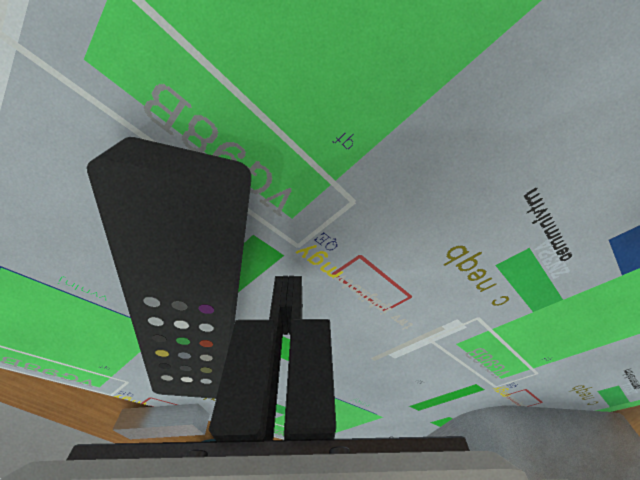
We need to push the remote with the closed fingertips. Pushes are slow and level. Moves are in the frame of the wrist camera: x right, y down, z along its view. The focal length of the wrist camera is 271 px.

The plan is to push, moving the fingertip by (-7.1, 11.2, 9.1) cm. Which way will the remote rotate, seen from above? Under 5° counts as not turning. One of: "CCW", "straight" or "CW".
straight

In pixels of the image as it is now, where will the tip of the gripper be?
(214, 408)
